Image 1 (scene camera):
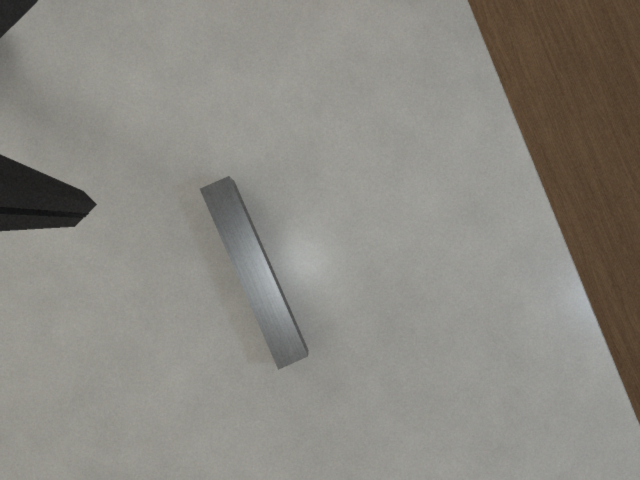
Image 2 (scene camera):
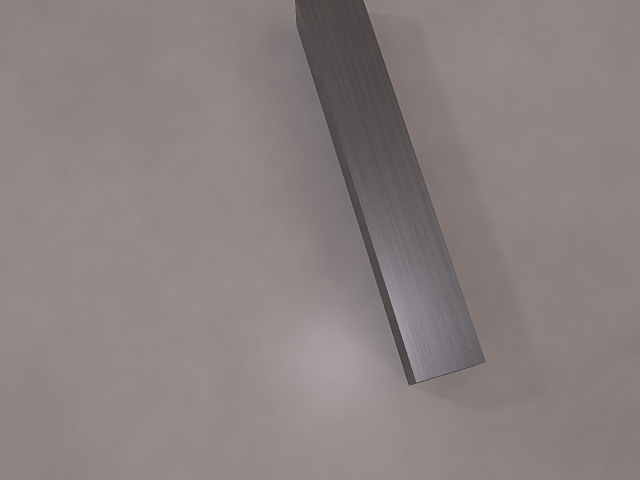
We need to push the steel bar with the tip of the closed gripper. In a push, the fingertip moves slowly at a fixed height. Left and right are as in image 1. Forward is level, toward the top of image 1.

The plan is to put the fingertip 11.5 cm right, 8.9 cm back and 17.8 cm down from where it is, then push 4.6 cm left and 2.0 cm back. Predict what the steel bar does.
It slides, and turns clockwise by about 20° (seen from above).
